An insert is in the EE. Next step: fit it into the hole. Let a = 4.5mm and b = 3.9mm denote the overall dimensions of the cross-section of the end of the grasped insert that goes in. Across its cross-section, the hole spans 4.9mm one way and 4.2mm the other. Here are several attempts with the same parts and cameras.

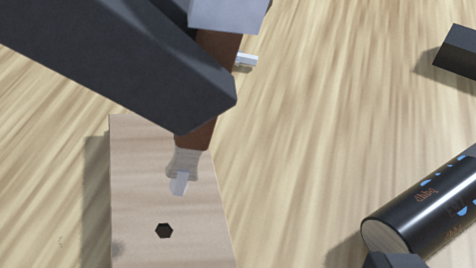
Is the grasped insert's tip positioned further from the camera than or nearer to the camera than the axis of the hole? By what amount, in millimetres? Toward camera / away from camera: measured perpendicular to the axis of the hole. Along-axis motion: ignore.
Further, 2.7 mm
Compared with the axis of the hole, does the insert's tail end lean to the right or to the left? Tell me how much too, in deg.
Right, 6.0°
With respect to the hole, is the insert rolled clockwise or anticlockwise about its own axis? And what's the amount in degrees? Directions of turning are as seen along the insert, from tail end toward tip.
Clockwise, 7.3°
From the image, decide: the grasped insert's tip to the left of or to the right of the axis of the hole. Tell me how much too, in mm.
Right, 2.6 mm

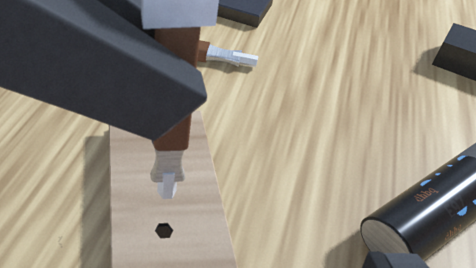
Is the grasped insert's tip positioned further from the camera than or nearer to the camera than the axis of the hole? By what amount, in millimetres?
0.0 mm
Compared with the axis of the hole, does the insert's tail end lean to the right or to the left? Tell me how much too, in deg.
0.0°
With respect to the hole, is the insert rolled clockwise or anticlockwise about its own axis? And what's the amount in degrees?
0.0°
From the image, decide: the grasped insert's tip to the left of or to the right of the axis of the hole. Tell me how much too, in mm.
0.0 mm

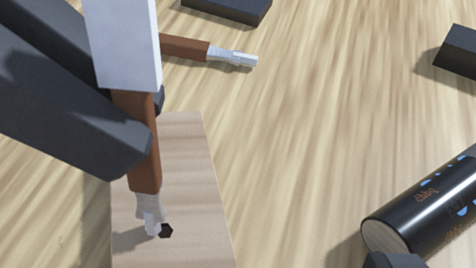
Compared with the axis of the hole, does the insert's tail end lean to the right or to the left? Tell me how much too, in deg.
Left, 6.4°
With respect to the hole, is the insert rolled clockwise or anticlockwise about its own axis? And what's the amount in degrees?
Clockwise, 17.4°
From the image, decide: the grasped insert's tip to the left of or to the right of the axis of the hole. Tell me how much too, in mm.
Left, 2.9 mm

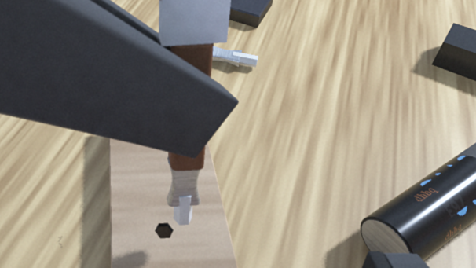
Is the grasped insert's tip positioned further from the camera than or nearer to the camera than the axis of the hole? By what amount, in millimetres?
Nearer, 1.9 mm
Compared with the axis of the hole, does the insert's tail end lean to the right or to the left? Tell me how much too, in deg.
Left, 1.8°
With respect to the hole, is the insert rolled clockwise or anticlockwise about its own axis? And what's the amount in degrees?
Anticlockwise, 1.6°
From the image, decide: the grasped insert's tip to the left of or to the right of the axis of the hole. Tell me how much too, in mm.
Right, 4.3 mm
